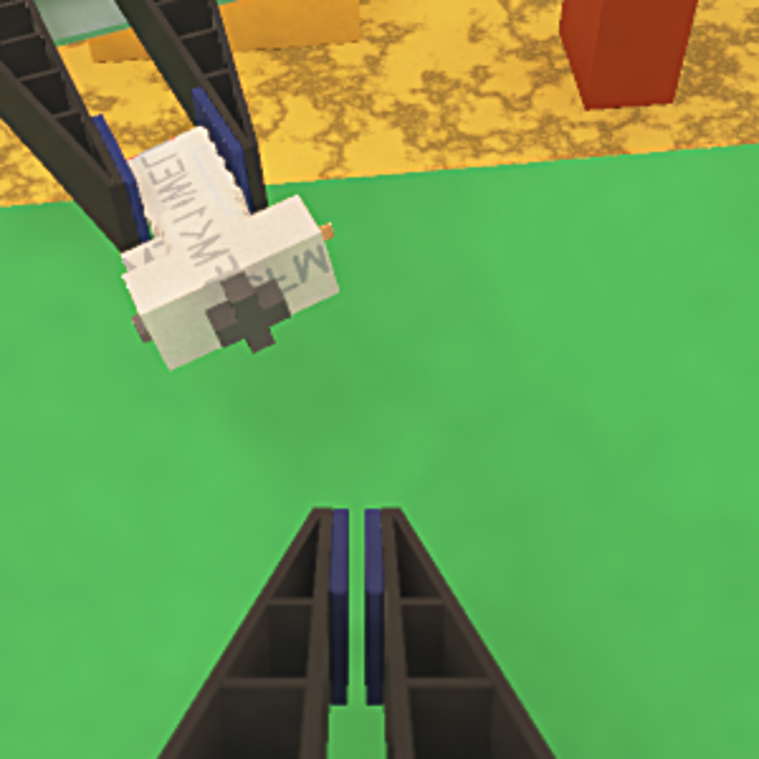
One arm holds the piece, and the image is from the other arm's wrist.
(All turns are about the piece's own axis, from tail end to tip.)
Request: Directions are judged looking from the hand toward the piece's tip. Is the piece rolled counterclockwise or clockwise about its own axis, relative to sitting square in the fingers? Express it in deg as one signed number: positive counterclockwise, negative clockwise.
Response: -10
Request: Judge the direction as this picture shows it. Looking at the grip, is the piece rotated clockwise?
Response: no
